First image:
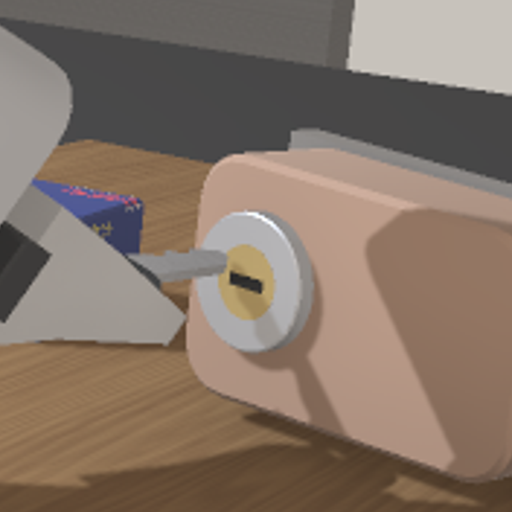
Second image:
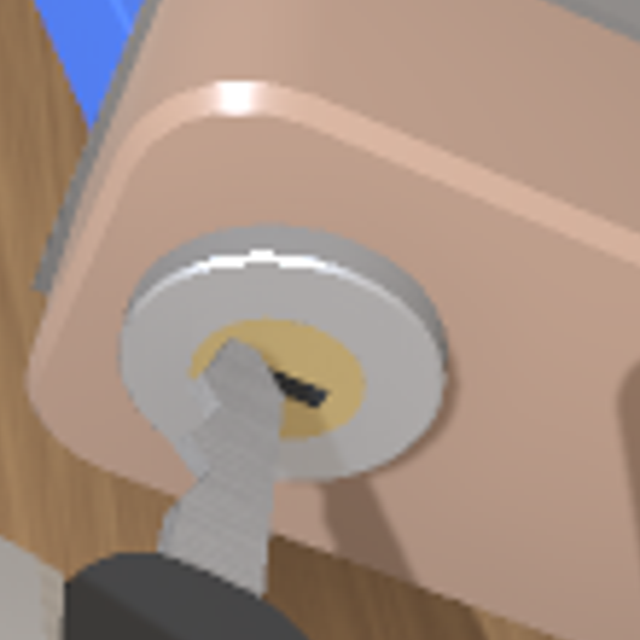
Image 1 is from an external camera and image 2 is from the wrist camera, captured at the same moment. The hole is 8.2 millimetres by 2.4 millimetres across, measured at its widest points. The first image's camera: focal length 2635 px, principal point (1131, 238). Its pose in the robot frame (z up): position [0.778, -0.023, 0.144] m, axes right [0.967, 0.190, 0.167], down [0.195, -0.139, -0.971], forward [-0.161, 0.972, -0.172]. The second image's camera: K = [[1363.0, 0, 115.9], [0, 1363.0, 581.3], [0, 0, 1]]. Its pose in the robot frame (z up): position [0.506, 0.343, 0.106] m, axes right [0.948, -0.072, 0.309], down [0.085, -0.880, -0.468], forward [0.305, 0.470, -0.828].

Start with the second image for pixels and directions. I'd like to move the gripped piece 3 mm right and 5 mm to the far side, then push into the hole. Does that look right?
No. Tilt the gripped piece's tail end 3° left, pivoting on its tip. Roll it 13° counterclockwise, as seen from its tail end. Then make that move, and slide it straight in.

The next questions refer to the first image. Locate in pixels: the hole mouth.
(246, 282)

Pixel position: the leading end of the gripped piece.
(222, 257)

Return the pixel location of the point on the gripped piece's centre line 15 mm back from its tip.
(160, 266)

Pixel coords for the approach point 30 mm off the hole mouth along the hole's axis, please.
(112, 299)

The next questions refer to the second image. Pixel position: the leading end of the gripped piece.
(238, 350)

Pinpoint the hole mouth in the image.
(276, 381)

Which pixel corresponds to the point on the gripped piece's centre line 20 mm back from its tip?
(208, 574)

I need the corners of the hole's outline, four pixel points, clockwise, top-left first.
(234, 353), (330, 391), (317, 409), (222, 372)

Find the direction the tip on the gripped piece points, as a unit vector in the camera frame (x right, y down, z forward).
[0.15, -0.84, 0.52]

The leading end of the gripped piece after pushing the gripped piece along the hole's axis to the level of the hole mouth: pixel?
(241, 331)

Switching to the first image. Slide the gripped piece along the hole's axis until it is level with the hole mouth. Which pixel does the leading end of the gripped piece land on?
(230, 256)

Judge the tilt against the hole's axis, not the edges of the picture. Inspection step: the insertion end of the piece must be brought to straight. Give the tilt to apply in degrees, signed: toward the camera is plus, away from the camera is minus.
3°

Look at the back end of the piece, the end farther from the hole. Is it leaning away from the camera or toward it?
Toward it

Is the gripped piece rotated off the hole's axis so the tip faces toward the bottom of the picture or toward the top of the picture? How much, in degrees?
Up, 1°
